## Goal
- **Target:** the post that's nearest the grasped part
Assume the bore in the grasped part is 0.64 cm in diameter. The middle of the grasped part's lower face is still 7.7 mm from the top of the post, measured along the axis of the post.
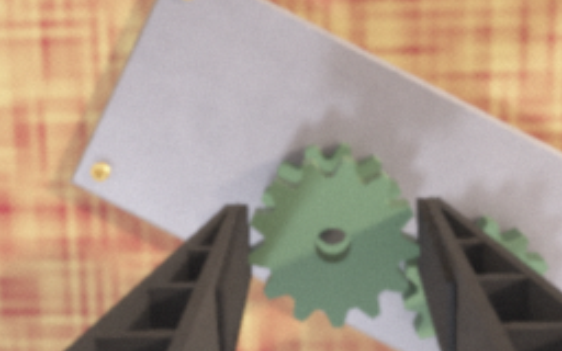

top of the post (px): (332, 230)
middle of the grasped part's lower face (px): (332, 236)
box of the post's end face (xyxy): [317, 216, 347, 245]
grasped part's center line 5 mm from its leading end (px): (332, 242)
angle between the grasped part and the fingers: 6°
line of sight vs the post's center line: 12°
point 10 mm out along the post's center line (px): (332, 242)
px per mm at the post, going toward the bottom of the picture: 5.2
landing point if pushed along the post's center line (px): (332, 227)
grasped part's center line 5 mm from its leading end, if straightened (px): (332, 242)
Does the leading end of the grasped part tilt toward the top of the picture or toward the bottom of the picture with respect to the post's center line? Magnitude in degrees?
0°
